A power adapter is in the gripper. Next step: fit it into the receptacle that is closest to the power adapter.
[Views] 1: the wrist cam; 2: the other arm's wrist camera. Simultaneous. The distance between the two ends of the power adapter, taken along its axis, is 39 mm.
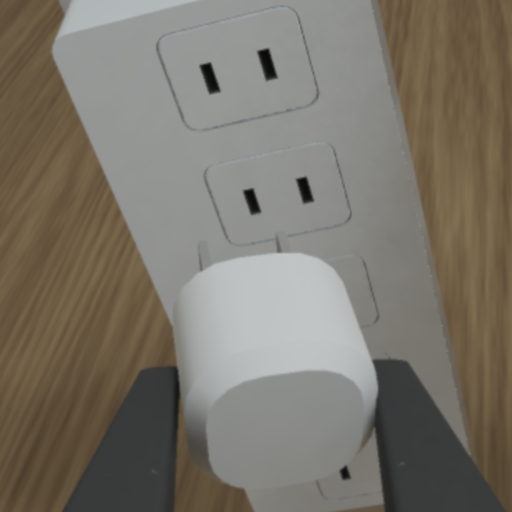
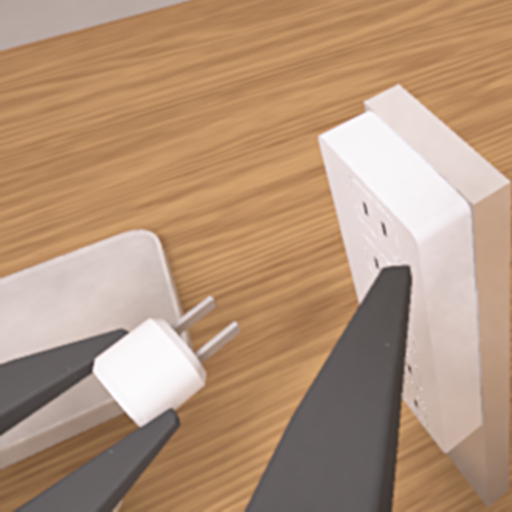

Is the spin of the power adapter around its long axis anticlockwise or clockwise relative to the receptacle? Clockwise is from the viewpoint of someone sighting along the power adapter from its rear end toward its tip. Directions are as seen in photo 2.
clockwise

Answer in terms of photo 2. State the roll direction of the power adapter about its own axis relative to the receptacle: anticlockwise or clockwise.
clockwise

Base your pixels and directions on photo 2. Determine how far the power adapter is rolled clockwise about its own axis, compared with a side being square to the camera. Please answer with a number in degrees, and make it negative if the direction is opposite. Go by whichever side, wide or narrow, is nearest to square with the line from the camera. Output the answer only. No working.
-24

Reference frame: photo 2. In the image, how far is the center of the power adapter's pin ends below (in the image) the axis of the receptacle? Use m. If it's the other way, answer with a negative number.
0.002

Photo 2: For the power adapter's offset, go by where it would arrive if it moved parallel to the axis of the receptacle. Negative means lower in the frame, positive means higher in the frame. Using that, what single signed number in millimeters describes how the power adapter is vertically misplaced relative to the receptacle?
-2 mm

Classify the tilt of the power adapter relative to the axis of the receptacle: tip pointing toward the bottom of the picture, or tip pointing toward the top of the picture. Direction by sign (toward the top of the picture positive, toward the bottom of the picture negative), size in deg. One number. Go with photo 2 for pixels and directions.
9

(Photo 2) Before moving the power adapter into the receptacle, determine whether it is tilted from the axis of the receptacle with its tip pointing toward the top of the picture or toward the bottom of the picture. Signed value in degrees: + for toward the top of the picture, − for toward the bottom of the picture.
9

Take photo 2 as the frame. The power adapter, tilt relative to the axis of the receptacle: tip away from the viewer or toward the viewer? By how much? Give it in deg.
4 degrees away

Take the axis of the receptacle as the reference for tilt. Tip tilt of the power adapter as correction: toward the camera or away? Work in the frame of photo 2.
As correction, the tip should be tilted 4° toward the camera.
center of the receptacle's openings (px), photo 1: [238, 71]
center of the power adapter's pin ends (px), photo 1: [242, 249]
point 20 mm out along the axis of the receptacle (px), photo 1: [236, 120]
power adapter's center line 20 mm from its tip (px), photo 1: [262, 334]
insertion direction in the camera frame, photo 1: [0.02, -0.58, 0.81]
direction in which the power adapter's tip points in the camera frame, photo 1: [-0.15, -0.56, 0.81]
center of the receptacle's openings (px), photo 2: [374, 218]
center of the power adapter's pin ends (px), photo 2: [226, 313]
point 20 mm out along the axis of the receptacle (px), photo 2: [326, 246]
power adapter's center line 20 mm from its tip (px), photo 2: [172, 356]
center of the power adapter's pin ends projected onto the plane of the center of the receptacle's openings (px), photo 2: [377, 224]
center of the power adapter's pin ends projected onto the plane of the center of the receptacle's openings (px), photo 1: [248, 75]

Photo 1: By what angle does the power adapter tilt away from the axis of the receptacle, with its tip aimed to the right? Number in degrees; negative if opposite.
-10
